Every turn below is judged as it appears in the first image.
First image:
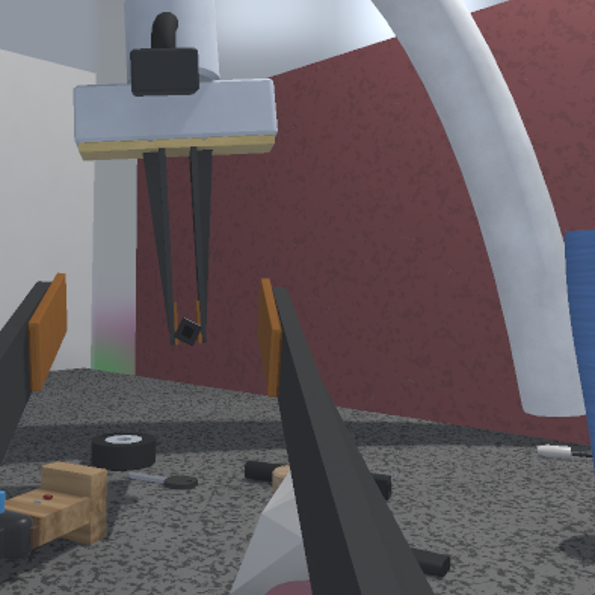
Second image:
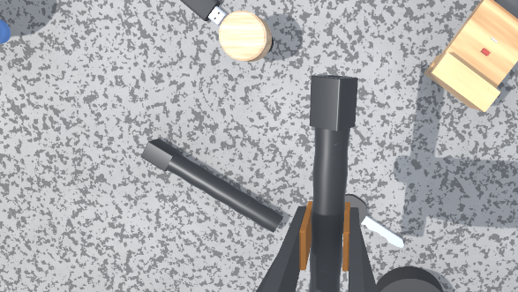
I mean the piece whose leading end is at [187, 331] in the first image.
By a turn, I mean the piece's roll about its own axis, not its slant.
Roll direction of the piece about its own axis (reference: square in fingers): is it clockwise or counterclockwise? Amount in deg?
clockwise, 30°
